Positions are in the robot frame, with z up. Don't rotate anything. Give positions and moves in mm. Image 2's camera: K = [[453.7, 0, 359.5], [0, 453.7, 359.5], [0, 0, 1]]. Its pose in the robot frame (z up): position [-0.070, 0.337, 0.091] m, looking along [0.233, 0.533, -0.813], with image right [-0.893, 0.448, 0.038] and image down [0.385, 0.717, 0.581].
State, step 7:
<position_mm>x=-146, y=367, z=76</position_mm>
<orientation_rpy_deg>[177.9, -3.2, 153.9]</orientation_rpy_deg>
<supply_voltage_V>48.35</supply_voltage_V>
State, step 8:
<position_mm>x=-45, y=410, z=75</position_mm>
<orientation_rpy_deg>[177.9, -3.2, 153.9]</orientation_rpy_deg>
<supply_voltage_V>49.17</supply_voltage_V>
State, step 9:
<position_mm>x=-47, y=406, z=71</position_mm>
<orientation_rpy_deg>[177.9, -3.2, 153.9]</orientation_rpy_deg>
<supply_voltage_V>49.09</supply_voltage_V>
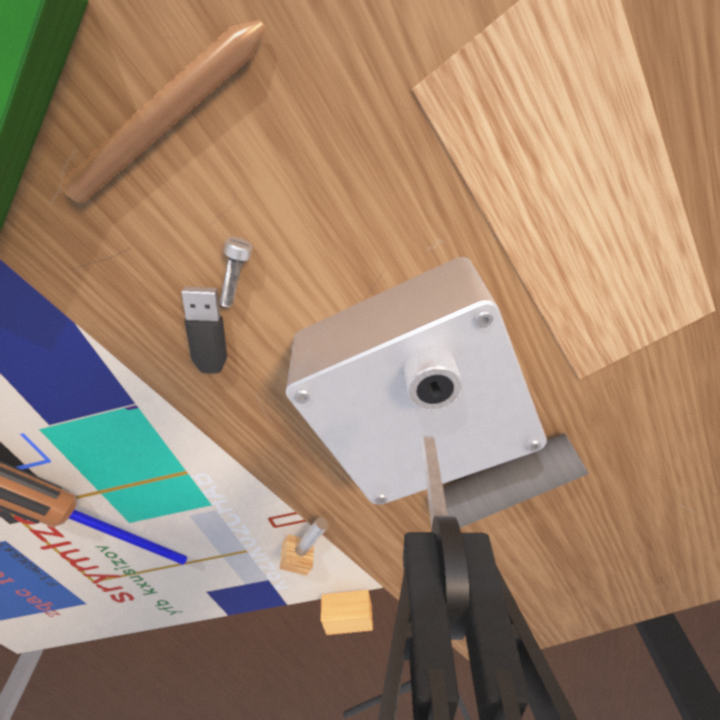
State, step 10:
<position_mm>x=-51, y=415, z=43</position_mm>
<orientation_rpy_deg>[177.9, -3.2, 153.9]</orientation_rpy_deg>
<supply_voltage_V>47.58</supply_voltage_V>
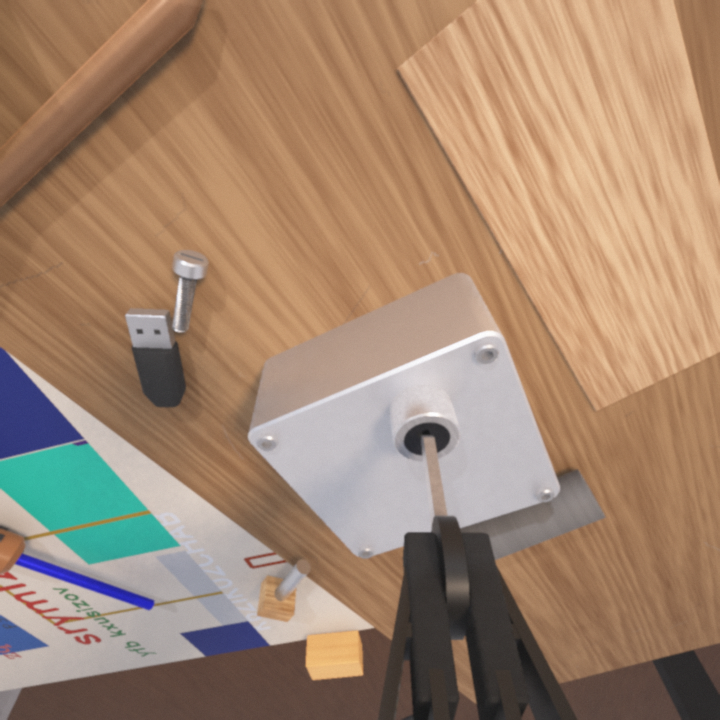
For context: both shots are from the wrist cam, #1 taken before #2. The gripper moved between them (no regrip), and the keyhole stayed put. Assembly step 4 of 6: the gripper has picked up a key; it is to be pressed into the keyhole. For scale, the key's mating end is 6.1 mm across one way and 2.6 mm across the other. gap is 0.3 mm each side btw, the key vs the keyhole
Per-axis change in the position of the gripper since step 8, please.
x=-6, y=5, z=-32
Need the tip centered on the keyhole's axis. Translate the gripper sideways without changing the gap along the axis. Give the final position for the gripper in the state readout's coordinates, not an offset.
x=-50, y=418, z=43
